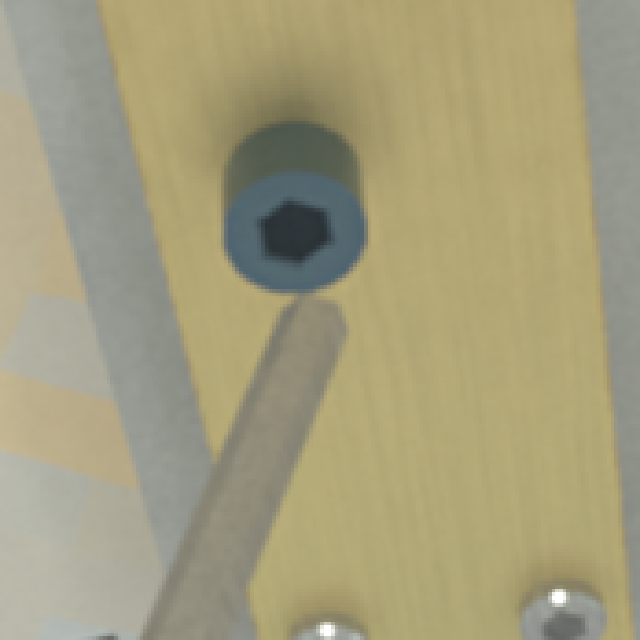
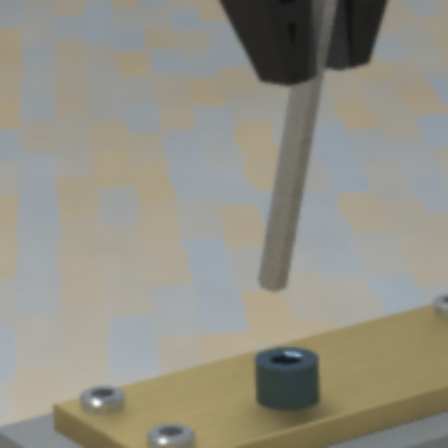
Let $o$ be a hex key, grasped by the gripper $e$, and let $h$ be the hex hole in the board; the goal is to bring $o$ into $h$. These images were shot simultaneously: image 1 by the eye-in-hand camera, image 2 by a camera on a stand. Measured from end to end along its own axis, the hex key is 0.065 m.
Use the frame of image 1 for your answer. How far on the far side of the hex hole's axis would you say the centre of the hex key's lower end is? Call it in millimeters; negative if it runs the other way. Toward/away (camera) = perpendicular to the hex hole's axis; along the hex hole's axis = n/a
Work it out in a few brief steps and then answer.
Image 1: tip at [316, 317], hex hole at [294, 234]
Image 2: tip at [272, 285], hex hole at [286, 358]
Let g be the gap along the axis, d the offset away from image 1's camera, and s the offset to the right in image 1
s ≈ 1.1 mm
In image 1 it looks 5.1 mm out along the axis: 0.55 g + 0.83 d - 0.01 s = 5.1
In image 2 it looks 10.7 mm out along the axis: 0.94 g + 0.17 d + 0.31 s = 10.7
Solving: g = 11.3 mm, d = -1.3 mm
Final answer: -1.3

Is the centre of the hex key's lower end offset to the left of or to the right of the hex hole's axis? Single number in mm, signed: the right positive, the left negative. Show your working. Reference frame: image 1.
Tip at [316, 317], hex hole at [294, 234]
Gap along the axis ≈ 11.4 mm
Pushed straight in, it lands at [310, 216]
Its miss has a component of 16.6 px to the right
Scale that way ≈ 15.39 px/mm
Offset = 16.6 / 15.39 = 1.1 mm
Final answer: +1.1

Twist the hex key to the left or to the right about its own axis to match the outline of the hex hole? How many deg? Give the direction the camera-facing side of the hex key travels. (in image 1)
7° right

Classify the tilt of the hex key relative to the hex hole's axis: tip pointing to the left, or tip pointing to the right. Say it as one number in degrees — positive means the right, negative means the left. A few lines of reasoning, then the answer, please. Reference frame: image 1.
Tip at [316, 317]
20 mm back along its center line: [225, 538]
If it were straight, that would be at [328, 530]
The difference has a component of 103.8 px to the left
At about 18.18 px/mm, that's 103.8 / 18.18 = 5.7 mm
Its tail end leans asin(5.7 / 20) = 17° that way, so its tip points to the right
Final answer: +17
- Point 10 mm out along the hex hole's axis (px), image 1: [299, 324]
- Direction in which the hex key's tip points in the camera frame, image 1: [0.31, -0.70, 0.64]
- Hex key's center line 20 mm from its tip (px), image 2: [292, 168]
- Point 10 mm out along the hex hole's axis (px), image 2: [284, 294]
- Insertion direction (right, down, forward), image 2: [0.06, 0.97, 0.23]
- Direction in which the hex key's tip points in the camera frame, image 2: [-0.09, 0.88, 0.46]
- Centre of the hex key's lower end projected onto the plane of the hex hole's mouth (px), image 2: [274, 357]

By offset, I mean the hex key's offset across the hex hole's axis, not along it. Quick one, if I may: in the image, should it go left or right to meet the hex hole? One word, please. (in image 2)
right

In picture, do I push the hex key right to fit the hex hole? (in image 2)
Yes
